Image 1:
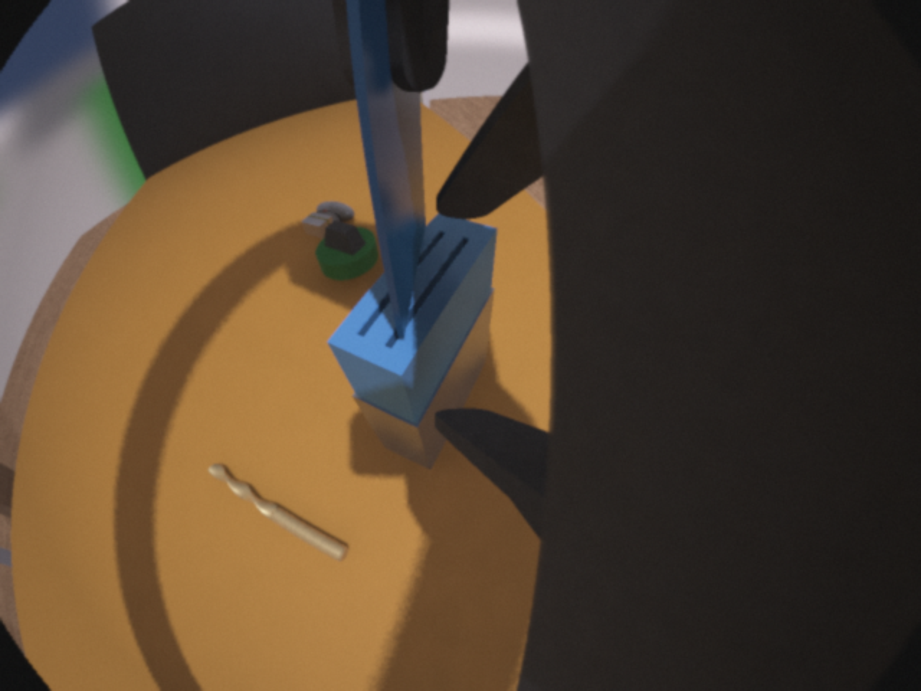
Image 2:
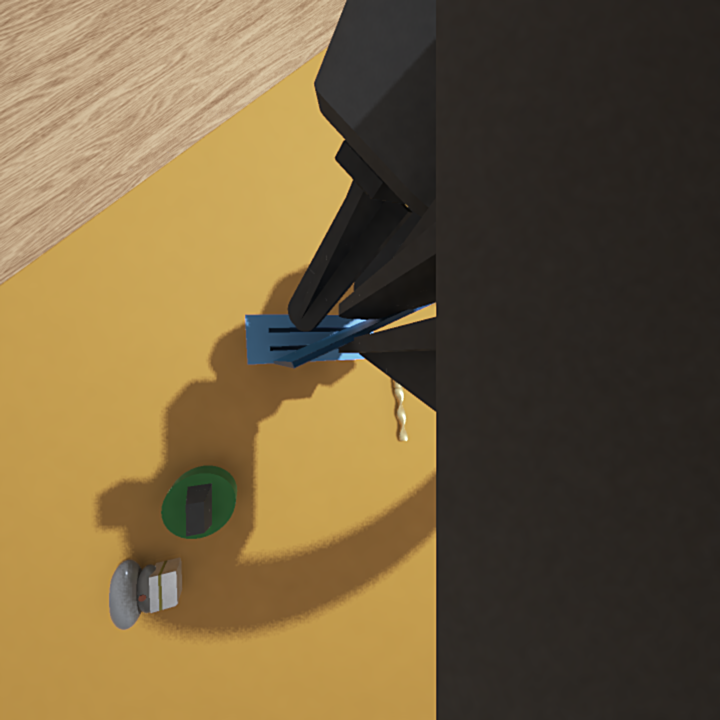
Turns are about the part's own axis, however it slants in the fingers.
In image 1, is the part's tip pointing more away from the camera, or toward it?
away
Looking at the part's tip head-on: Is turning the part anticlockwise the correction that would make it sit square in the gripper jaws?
yes
